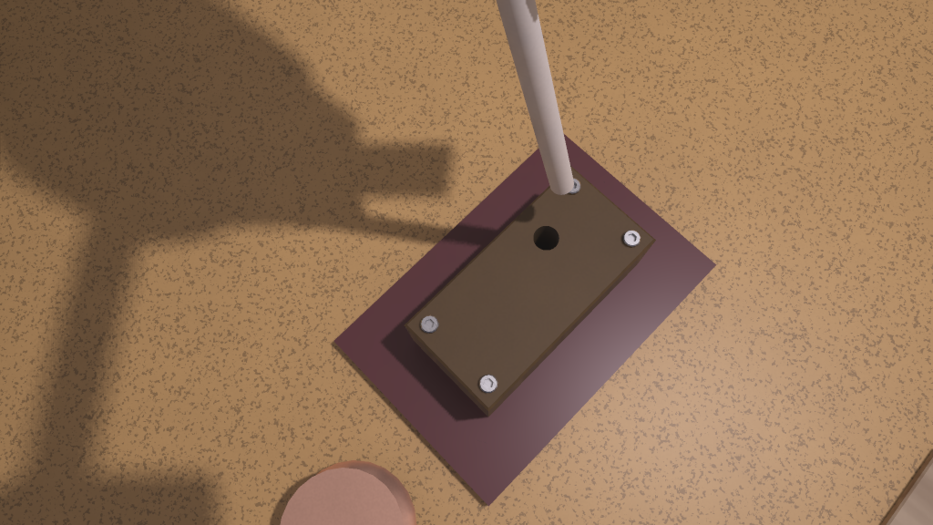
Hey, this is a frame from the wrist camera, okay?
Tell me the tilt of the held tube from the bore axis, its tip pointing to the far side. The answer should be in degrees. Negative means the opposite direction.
0

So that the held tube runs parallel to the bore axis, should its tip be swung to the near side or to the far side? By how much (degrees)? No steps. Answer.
0°

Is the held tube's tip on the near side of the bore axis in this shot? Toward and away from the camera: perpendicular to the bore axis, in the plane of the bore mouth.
no

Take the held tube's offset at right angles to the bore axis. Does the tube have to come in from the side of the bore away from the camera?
Yes
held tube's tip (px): [561, 184]
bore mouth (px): [546, 238]
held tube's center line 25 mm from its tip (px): [550, 138]
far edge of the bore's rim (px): [549, 226]
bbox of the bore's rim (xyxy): [533, 225, 559, 250]
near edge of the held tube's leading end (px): [559, 194]
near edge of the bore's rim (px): [543, 249]
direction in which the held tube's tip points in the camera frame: [0.24, 0.33, 0.91]
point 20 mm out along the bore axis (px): [552, 215]
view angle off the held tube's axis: 27°
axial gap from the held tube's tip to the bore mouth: 23.8 mm
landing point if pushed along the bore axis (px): [553, 214]
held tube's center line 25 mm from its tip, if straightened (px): [573, 142]
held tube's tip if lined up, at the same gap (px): [553, 210]
